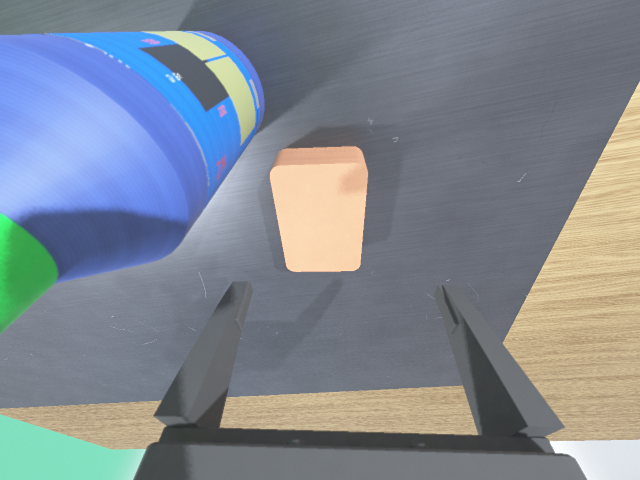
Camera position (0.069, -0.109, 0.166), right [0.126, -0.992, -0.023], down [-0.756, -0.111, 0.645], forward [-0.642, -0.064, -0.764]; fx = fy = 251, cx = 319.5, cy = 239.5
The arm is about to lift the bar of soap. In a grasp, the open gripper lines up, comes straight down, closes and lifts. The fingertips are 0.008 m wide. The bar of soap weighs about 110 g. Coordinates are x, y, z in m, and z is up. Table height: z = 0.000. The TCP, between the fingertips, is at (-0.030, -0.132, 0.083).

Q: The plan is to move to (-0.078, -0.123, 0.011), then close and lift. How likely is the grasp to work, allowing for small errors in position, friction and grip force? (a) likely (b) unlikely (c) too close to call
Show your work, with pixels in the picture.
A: Open fingertips: (262, 254) and (373, 255)
Their height above the table: 0.011 m
Way in: clear.
The fingers overlap it by 0.016 m from their tips.
Width at the pads: 0.057 m
Once gripped, the pads press on it about 10° from head-on.
Weight: about 110 g
Center of mass: (321, 215), 0.043 m horizontally from the middle of where it's gripped
The pads can hold that.
Answer: a

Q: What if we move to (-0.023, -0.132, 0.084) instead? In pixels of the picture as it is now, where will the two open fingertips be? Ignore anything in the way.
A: (250, 278) and (443, 281)

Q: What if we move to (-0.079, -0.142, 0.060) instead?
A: (276, 305) and (408, 308)

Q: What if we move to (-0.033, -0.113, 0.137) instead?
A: (163, 406) and (432, 413)

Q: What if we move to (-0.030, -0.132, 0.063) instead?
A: (259, 258) and (423, 261)

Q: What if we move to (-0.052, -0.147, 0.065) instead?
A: (284, 288) and (434, 291)

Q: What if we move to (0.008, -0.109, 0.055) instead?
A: (213, 187) and (404, 189)
